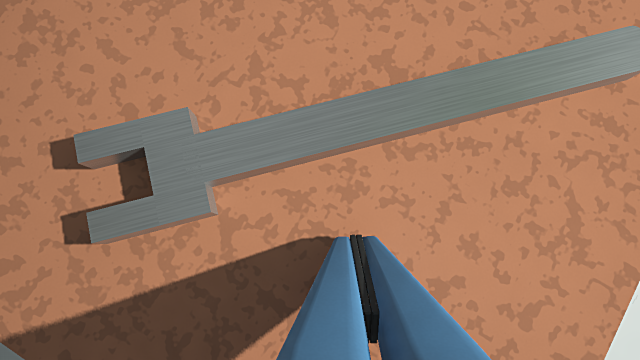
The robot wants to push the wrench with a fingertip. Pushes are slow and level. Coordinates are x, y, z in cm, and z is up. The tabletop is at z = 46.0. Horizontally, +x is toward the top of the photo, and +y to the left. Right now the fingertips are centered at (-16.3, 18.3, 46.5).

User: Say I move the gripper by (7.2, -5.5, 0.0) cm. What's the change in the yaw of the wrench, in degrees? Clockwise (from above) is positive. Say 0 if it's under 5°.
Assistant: -11

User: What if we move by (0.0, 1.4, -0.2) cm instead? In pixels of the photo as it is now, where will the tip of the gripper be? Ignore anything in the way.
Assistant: (316, 247)

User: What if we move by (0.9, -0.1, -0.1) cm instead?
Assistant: (356, 223)
